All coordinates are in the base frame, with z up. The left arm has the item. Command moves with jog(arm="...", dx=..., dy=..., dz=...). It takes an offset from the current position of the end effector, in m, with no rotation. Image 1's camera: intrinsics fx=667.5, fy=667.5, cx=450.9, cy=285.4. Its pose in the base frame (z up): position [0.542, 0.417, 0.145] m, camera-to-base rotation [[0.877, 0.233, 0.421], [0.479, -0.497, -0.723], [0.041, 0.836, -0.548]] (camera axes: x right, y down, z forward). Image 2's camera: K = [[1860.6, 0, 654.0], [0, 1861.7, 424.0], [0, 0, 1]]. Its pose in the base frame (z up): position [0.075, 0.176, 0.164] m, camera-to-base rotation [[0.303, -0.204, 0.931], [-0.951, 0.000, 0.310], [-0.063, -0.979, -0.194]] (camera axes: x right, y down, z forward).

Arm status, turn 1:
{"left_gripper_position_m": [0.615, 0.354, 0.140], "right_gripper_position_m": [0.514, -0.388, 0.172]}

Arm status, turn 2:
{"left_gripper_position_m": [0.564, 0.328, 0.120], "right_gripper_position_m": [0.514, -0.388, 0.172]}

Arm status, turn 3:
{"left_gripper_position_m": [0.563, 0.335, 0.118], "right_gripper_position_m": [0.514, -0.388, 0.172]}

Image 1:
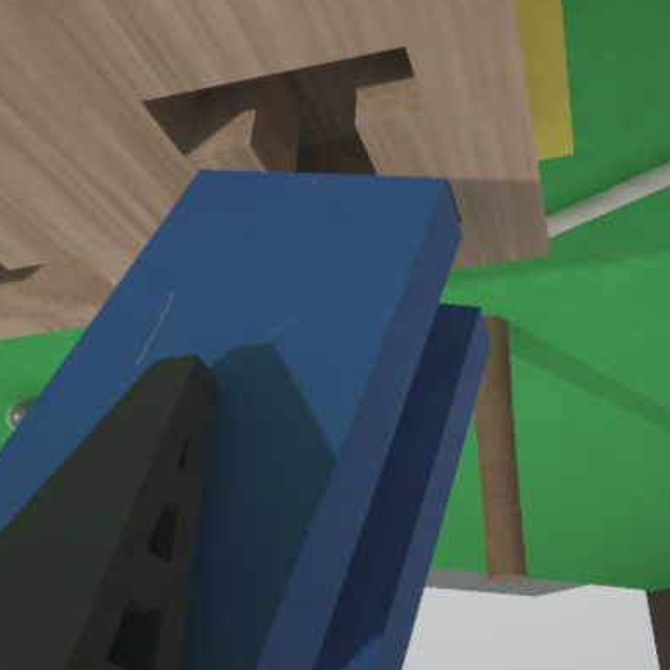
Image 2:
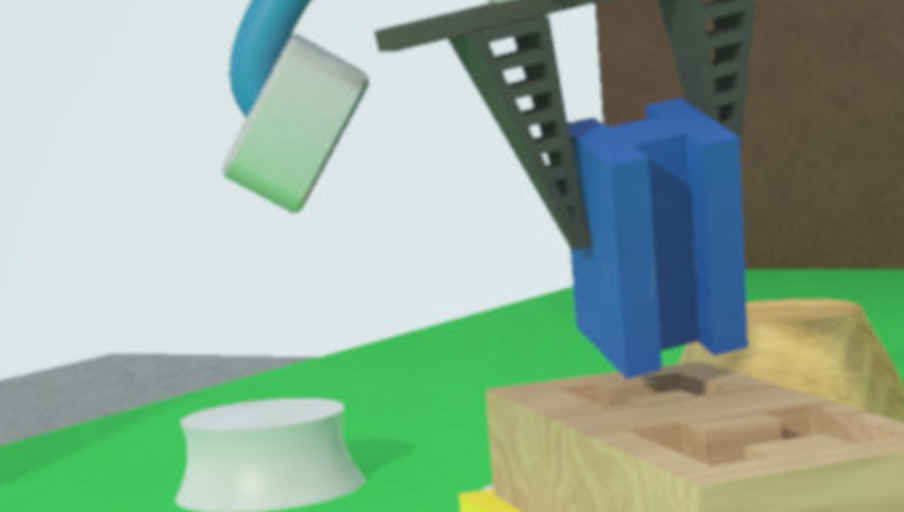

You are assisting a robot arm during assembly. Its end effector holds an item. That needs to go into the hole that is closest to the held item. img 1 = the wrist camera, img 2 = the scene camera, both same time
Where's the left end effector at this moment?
[0.563, 0.335, 0.118]
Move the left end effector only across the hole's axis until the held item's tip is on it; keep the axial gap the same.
jog(arm="left", dx=-0.008, dy=0.003, dz=0.000)
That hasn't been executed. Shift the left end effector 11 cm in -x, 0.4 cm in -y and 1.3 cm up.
jog(arm="left", dx=-0.110, dy=-0.004, dz=0.013)
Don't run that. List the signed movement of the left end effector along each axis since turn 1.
[-0.052, -0.019, -0.022]
